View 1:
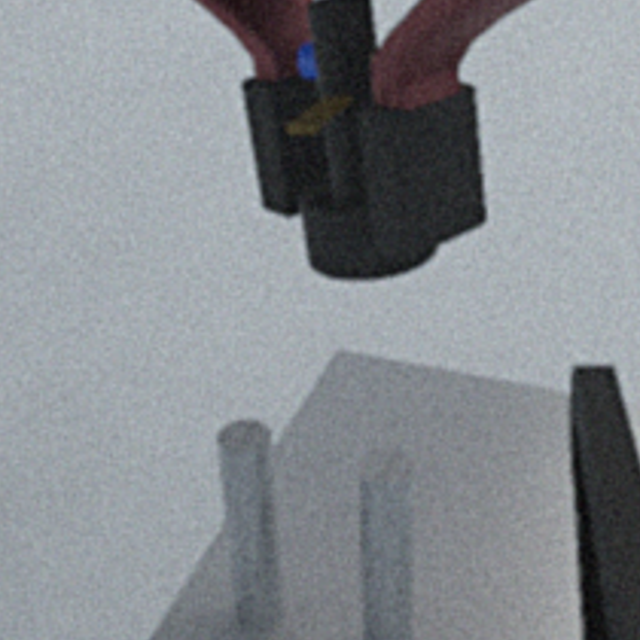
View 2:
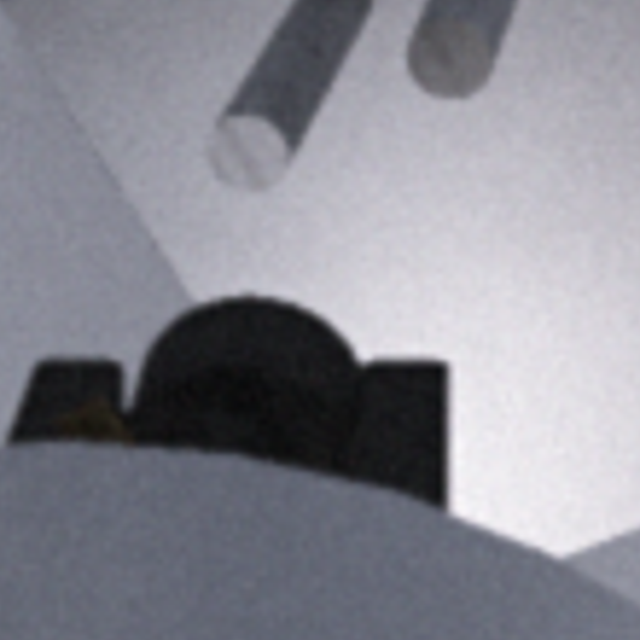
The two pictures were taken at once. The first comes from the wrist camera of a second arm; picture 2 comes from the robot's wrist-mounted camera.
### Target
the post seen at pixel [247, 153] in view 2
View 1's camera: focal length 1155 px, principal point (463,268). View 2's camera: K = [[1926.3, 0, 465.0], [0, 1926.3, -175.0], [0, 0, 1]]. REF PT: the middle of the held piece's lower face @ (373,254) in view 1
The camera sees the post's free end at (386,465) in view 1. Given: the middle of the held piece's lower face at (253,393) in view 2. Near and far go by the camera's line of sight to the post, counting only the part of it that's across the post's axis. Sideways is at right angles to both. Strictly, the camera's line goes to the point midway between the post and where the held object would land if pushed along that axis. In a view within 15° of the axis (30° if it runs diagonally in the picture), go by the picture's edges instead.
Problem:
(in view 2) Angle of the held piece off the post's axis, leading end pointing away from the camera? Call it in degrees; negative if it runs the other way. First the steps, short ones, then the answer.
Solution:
Leading end at (253,393)
10 mm back along its center line: (235,488)
If it were straight, that would be at (209,488)
The difference has a component of 9.9 px closer to the camera
At about 13.31 px/mm, that's 9.9 / 13.31 = 0.7 mm
Its rear end leans asin(0.7 / 10) = 4° that way, so its leading end points farther from the camera
Final answer: 4
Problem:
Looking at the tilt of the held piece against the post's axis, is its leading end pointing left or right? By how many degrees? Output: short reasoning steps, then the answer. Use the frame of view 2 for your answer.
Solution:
Leading end at (253,393)
10 mm back along its center line: (235,488)
If it were straight, that would be at (209,488)
The difference has a component of 23.5 px right
At about 16.33 px/mm, that's 23.5 / 16.33 = 1.4 mm
Its rear end leans asin(1.4 / 10) = 8° that way, so its leading end points left
Final answer: left, 8 deg
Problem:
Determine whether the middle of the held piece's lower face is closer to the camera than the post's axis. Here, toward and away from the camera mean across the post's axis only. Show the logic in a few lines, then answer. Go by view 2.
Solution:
View 2: leading end at (253,393), post at (247,153)
View 1: leading end at (373,254), post at (386,465)
Let g be the gap along the axis, d the offset away from view 2's camera, and s the offset to the right in view 2
s ≈ 8.2 mm
In view 2 it looks 13.3 mm out along the axis: 0.52 g + 0.85 d - 0.04 s = 13.3
In view 1 it looks 23.9 mm out along the axis: 0.76 g + 0.17 d + 0.63 s = 23.9
Solving: g = 24.4 mm, d = 1.1 mm
Final answer: no
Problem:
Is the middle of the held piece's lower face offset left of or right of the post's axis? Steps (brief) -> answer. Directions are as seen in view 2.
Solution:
Leading end at (253,393), post at (247,153)
Gap along the axis ≈ 24.4 mm
Pushed straight on, it lands at (336,212)
Its miss has a component of 105.7 px right
Scale that way ≈ 12.83 px/mm
Offset = 105.7 / 12.83 = 8.2 mm
Final answer: right
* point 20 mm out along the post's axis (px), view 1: (384,326)
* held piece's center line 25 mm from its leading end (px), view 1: (345,40)
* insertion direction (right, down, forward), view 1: [-0.03, 0.86, 0.51]
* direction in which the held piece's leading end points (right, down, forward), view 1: [0.09, 0.91, 0.41]
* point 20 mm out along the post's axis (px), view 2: (168,289)
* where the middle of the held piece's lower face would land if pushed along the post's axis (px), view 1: (376,422)
